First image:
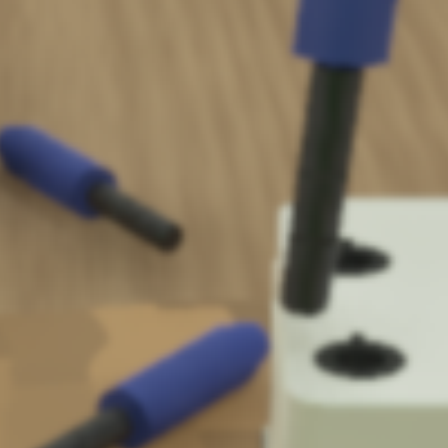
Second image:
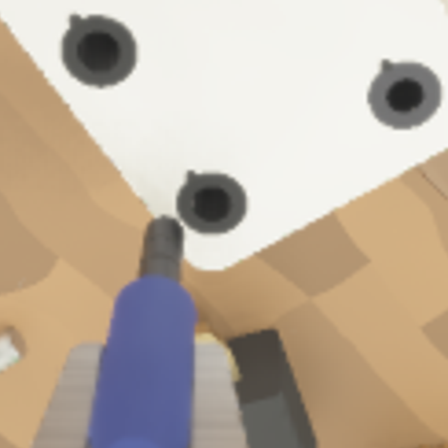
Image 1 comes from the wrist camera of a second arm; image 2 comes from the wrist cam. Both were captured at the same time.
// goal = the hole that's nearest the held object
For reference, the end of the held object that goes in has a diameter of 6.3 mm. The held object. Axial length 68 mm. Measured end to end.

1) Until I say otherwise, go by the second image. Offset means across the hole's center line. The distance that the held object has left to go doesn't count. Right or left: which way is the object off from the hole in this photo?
It's off to the left.
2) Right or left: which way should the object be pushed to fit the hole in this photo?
It should be pushed to the right.
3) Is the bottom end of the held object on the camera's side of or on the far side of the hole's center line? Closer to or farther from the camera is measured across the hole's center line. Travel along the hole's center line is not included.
Far side
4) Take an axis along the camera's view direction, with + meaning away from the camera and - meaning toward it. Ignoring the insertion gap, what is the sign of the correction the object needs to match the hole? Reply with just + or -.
-
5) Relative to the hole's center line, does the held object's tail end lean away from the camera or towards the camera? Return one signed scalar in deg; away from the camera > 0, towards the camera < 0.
-9.7
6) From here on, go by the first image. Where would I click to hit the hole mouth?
x=359, y=359
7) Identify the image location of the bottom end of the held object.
x=302, y=312
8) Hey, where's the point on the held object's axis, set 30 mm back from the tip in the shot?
x=339, y=57
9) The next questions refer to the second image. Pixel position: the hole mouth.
x=211, y=204
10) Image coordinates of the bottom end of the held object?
x=165, y=232
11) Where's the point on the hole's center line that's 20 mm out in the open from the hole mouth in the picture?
x=210, y=272
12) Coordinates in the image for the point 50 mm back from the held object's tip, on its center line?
x=145, y=385
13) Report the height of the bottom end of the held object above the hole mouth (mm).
5.2 mm
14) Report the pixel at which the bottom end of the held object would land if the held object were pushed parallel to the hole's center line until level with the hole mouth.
x=166, y=215
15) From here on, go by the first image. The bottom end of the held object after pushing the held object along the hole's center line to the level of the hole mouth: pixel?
x=300, y=351
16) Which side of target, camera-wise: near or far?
Far.
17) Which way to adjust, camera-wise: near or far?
Near.
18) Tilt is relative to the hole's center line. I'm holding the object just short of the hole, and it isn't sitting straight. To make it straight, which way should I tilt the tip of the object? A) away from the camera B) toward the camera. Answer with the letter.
A
